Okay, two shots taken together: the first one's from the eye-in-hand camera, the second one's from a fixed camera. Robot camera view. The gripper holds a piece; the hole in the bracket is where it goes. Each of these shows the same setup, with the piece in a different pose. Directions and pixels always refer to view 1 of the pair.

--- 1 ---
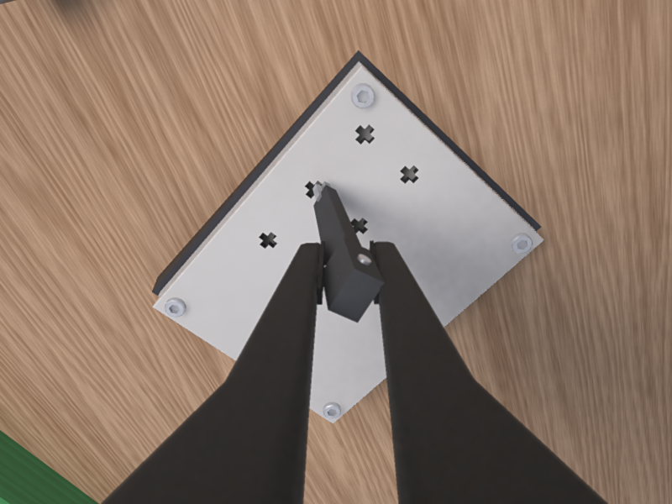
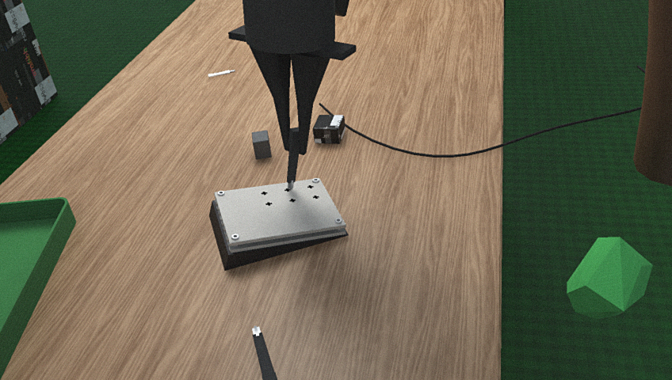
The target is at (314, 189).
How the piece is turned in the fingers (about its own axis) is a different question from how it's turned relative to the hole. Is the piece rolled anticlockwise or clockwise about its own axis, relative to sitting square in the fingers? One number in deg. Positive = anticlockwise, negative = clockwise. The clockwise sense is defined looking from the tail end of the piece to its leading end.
-31.5
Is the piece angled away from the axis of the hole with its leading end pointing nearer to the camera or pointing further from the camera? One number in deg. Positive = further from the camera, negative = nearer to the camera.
1.0
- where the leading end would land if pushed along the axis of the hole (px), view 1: (322, 187)
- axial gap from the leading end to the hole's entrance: 2 mm

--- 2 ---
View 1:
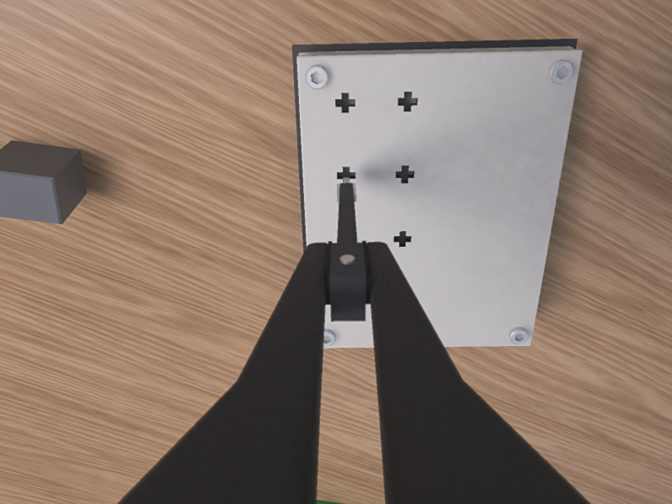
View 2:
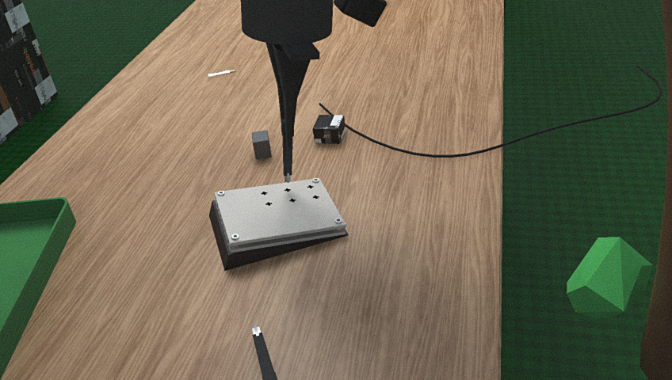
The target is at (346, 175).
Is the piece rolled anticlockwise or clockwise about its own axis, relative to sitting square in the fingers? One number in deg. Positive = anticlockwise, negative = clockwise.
0.0
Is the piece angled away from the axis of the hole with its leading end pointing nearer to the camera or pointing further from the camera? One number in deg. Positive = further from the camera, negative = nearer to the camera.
0.0
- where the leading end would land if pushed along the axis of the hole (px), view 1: (346, 175)
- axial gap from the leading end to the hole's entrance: 10 mm

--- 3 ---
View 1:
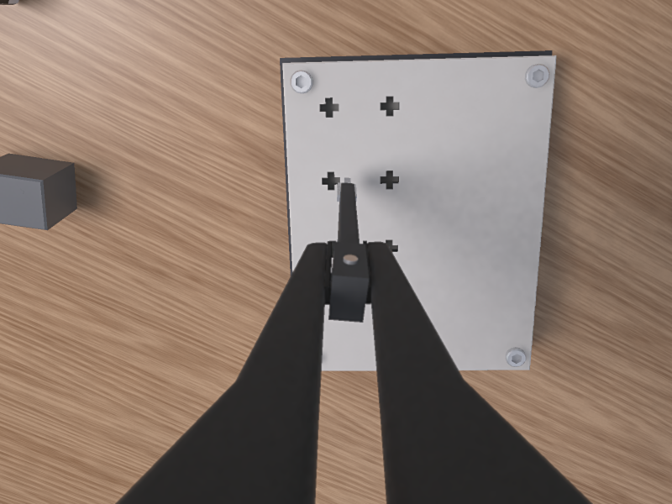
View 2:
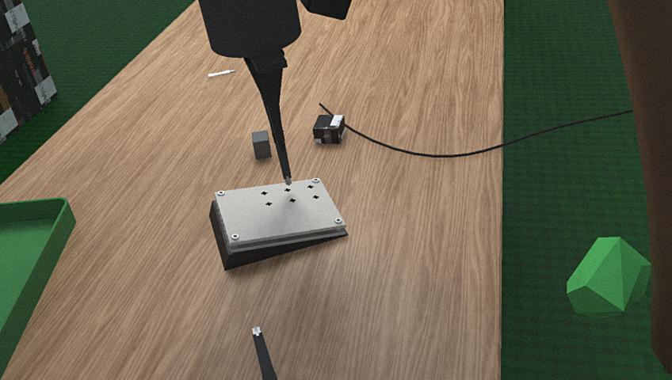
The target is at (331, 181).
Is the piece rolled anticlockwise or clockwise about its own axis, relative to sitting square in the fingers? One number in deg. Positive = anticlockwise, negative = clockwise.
-6.3
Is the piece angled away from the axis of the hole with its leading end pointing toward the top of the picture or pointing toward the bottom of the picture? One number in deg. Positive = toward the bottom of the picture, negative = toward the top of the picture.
-10.7
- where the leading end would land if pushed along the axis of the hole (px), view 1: (347, 181)
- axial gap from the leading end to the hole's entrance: 10 mm

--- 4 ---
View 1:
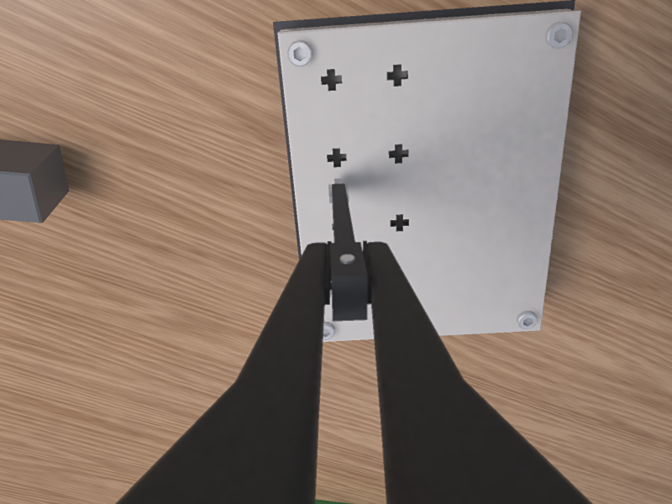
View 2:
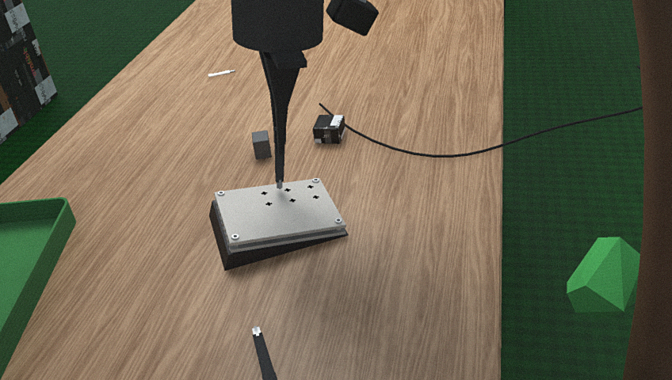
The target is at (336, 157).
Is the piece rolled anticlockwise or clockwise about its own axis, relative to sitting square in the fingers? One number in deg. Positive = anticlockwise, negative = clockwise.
0.0
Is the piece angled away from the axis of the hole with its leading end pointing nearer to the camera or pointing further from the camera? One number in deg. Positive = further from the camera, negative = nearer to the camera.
0.3
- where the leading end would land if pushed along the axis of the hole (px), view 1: (337, 182)
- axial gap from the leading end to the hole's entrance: 4 mm

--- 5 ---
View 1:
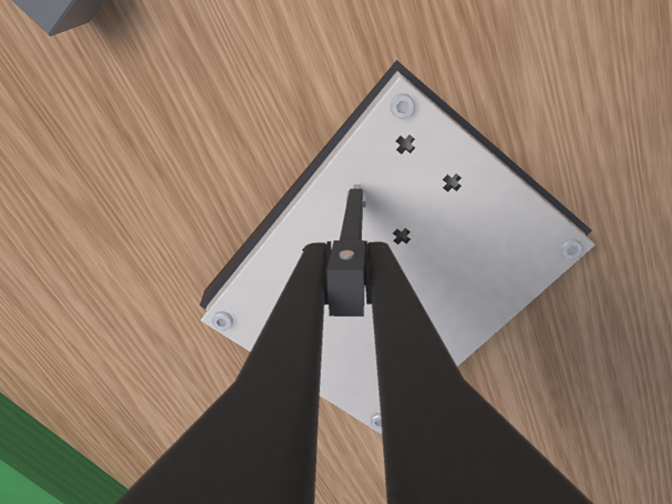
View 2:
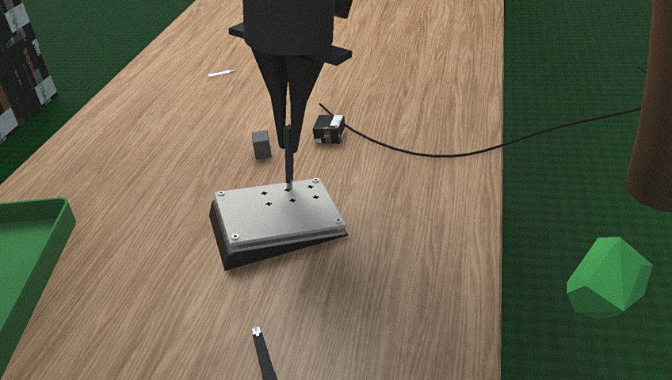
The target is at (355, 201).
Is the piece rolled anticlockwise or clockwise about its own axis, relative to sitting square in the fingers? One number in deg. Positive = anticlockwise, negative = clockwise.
0.8
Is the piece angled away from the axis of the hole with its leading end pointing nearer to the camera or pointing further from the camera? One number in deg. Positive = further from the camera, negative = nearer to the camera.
2.5
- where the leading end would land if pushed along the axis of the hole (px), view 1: (357, 192)
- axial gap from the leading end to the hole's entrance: 0 mm

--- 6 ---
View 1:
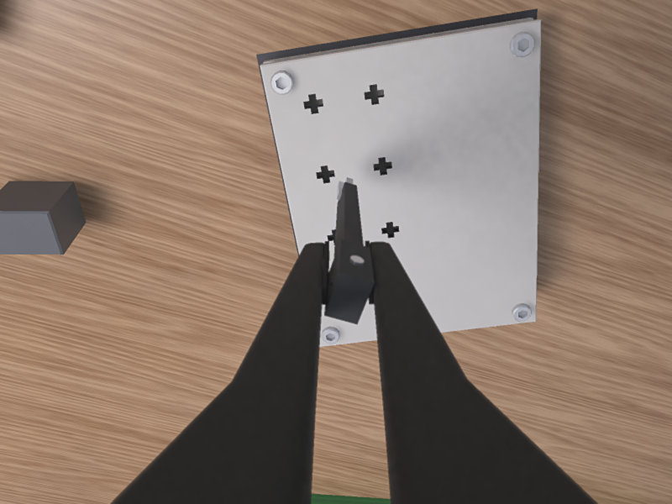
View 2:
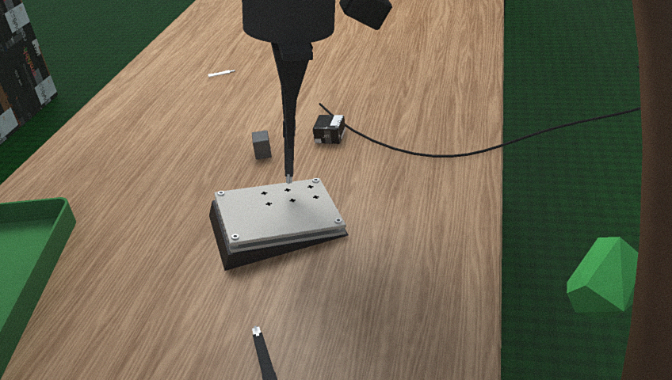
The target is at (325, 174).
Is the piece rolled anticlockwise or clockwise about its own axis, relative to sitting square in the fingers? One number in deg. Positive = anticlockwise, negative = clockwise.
-18.9
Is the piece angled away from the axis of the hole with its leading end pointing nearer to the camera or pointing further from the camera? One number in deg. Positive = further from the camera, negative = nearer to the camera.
0.0
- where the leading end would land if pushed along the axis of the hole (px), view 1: (346, 172)
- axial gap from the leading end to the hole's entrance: 12 mm
